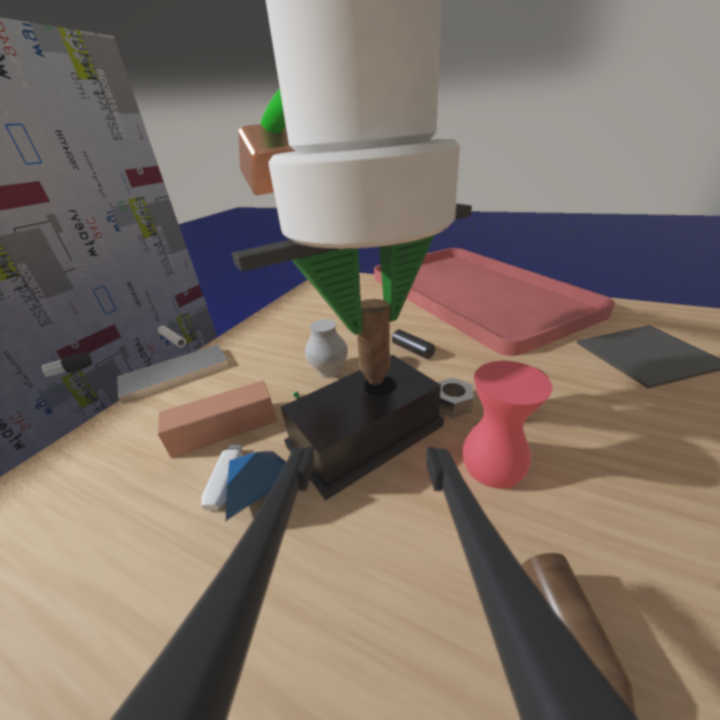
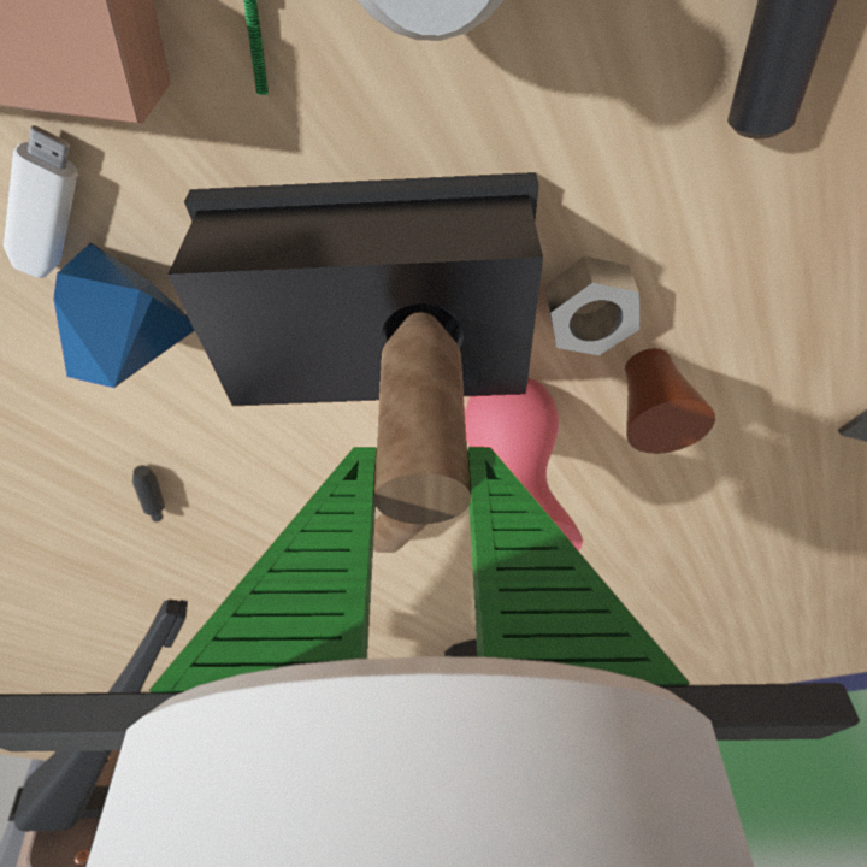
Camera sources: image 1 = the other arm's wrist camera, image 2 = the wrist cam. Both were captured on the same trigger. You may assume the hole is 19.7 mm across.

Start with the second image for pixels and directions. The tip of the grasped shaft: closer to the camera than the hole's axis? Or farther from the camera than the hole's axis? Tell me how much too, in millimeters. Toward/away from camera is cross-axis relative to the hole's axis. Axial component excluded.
4.6 mm closer

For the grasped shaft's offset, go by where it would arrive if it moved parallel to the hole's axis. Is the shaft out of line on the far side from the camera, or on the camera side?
On the camera side, 4.6 mm.

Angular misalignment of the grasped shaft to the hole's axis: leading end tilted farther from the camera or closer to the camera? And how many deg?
0.6 degrees closer
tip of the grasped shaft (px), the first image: x=375, y=380
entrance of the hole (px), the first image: x=380, y=385
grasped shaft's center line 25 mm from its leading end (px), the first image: x=373, y=347
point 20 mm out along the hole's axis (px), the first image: x=378, y=358
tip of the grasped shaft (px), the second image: x=421, y=326
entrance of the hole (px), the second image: x=422, y=336
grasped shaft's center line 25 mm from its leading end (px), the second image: x=421, y=399
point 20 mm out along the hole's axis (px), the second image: x=423, y=392
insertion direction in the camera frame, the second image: [-0.02, -0.78, 0.62]
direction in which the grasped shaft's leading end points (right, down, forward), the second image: [-0.02, -0.79, 0.61]
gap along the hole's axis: 1.3 mm
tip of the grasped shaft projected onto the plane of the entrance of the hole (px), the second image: x=421, y=323
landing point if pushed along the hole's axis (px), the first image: x=375, y=382

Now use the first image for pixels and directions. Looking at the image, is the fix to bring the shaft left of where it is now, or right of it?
The fix is to bring it right.

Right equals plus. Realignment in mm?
2.8 mm
